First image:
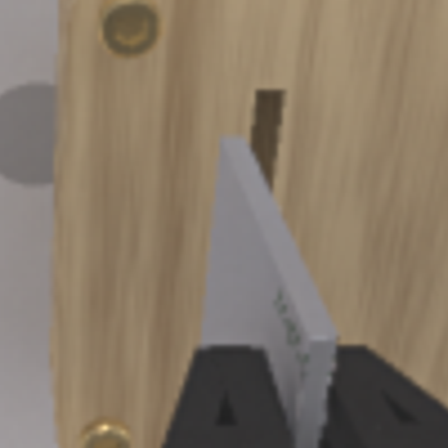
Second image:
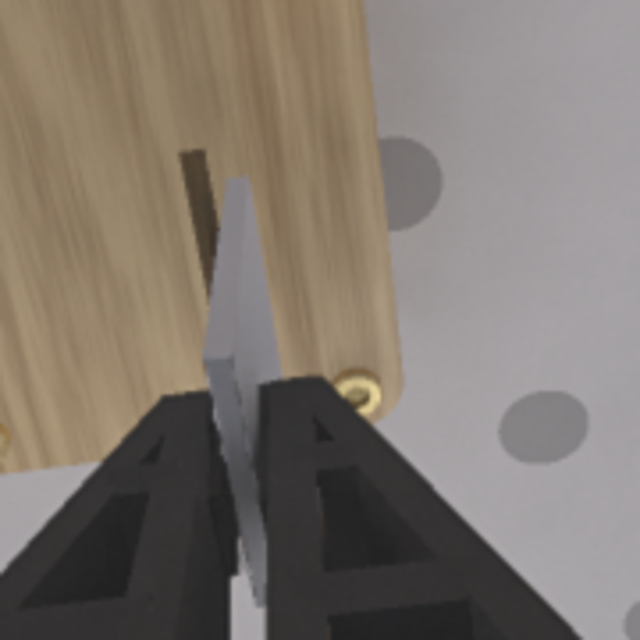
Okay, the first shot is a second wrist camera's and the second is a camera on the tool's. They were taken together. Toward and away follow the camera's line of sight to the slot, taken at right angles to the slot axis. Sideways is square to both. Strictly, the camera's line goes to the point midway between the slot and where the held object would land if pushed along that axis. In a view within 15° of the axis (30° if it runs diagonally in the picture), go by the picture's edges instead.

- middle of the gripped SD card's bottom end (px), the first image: (219, 254)
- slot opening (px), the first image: (256, 207)
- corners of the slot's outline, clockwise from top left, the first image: (256, 90), (285, 89), (256, 311), (230, 312)
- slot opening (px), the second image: (212, 257)
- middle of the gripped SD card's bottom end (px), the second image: (257, 286)
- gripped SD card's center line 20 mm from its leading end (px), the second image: (250, 400)
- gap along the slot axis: 8.6 mm
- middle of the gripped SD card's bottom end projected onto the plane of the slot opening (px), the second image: (256, 250)
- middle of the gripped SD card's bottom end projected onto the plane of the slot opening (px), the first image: (206, 208)
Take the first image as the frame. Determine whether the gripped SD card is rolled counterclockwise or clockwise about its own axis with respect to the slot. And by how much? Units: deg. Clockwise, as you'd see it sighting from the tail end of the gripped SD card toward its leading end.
0°
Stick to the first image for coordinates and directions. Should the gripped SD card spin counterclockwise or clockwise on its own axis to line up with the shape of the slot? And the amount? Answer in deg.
0°
